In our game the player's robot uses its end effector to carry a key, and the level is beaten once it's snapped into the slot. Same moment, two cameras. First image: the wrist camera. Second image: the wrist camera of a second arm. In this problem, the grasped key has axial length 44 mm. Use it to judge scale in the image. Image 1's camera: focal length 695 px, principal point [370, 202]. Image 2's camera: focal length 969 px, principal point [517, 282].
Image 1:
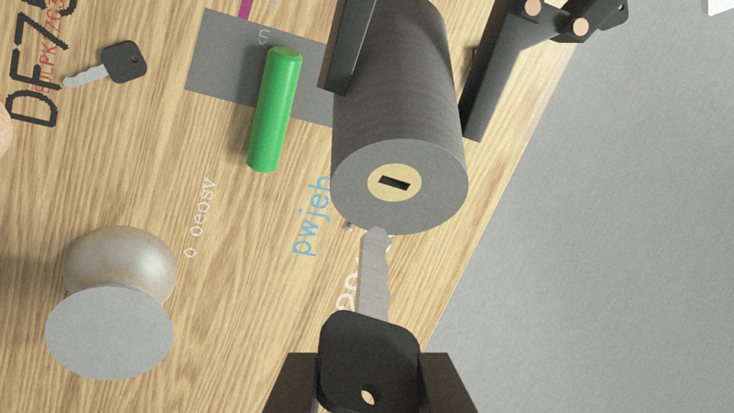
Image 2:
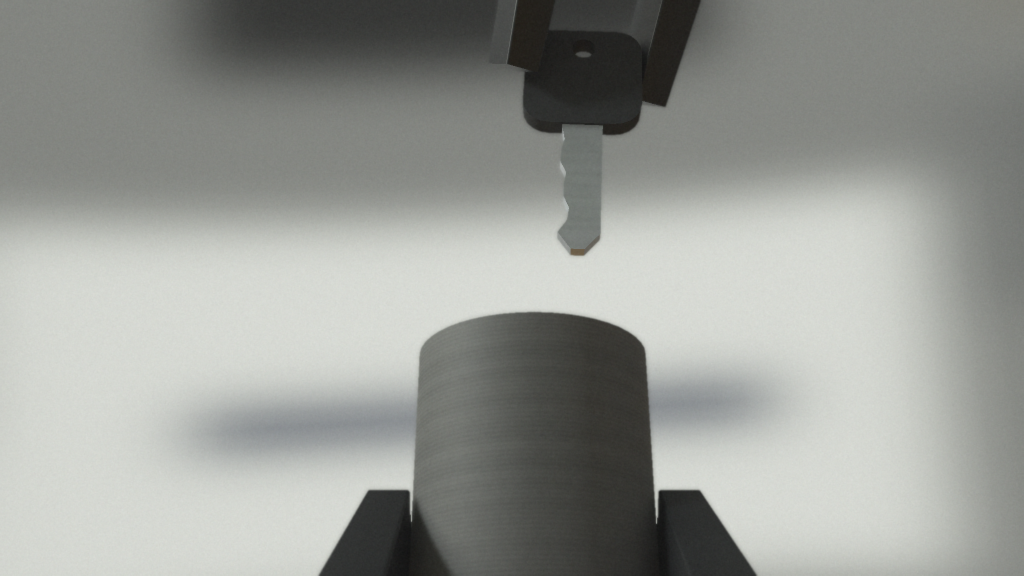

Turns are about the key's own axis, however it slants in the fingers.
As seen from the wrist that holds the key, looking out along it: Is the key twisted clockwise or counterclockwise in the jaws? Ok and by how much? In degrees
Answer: Clockwise, 24°
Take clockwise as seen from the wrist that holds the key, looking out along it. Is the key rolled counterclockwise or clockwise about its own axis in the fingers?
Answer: Clockwise
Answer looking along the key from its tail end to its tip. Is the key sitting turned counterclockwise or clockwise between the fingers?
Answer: Clockwise
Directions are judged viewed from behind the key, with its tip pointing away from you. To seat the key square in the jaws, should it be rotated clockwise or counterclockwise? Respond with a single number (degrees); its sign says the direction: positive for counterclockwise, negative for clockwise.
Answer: 24
